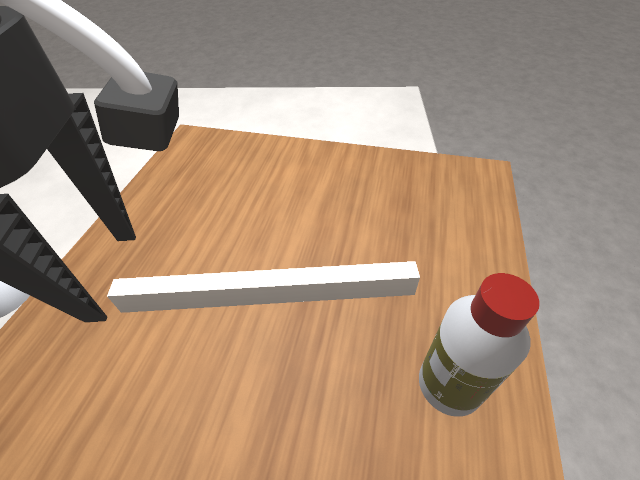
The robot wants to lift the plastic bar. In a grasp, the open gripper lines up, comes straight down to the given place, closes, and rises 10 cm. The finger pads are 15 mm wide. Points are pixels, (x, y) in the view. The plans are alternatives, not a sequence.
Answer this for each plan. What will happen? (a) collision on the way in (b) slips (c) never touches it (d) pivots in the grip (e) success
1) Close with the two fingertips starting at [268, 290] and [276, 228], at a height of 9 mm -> a
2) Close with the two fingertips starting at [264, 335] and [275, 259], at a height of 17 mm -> e
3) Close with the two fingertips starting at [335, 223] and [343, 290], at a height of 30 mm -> c
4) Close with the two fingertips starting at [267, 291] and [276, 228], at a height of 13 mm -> a
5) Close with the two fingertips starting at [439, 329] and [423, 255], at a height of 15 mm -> a
